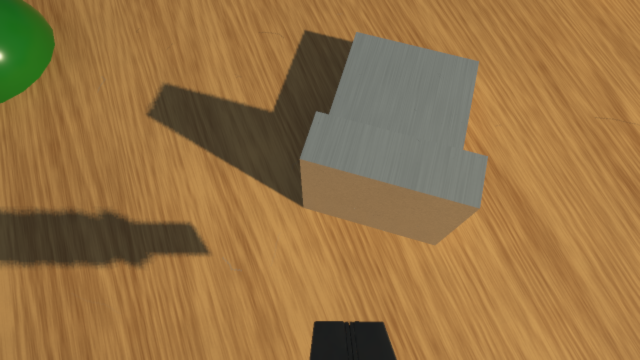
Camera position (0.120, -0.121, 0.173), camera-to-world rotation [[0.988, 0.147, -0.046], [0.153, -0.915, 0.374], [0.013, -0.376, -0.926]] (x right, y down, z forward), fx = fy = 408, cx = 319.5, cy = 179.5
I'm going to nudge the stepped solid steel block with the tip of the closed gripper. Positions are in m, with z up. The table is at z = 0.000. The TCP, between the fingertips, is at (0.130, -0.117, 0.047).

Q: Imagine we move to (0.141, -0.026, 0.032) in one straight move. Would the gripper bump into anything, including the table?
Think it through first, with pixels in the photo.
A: Path of the gripper's tip: (348, 336) to (401, 104)
Height above the table: 0.047 m to 0.032 m
After 0.043 m, a finger hits the stepped solid steel block at (406, 196).
Answer: Yes.

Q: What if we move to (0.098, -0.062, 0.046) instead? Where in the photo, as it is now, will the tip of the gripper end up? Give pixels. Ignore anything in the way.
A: (278, 153)

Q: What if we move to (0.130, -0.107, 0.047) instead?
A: (355, 301)

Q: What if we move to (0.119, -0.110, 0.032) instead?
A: (314, 309)

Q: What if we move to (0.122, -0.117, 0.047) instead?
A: (321, 331)

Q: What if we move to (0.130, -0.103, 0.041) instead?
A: (352, 289)

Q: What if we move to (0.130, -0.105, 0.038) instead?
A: (351, 297)
